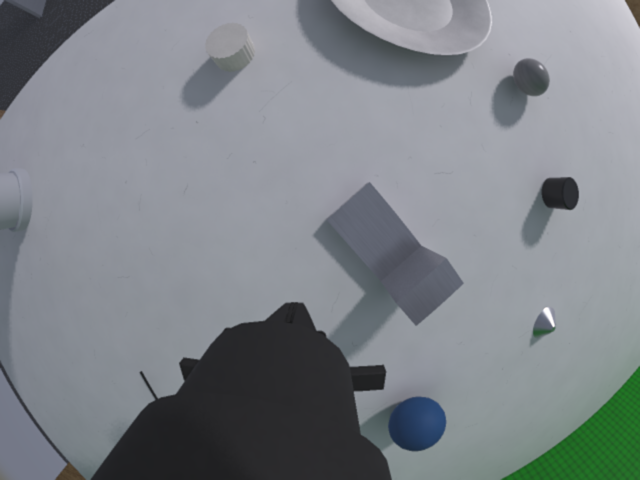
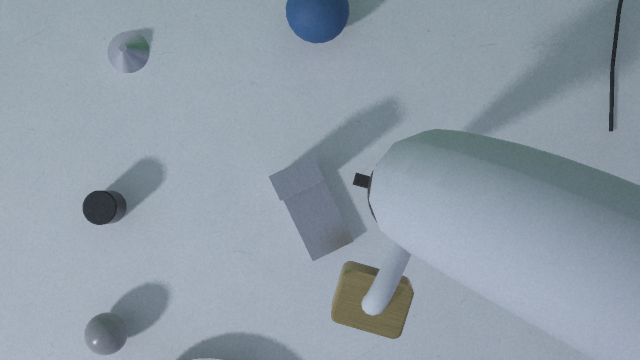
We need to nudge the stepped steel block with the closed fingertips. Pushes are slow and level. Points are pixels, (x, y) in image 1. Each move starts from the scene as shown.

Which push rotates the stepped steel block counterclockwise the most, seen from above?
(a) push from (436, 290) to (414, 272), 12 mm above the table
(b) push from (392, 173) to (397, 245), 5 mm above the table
(b)

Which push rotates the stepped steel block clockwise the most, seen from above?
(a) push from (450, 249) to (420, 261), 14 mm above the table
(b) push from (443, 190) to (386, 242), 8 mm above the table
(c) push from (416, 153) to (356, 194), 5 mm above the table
(a)

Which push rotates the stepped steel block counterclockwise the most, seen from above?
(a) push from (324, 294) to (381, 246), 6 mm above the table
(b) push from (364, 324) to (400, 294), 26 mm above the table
(b)

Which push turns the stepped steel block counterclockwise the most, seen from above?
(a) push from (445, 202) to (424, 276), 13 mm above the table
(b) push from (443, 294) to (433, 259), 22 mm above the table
(b)
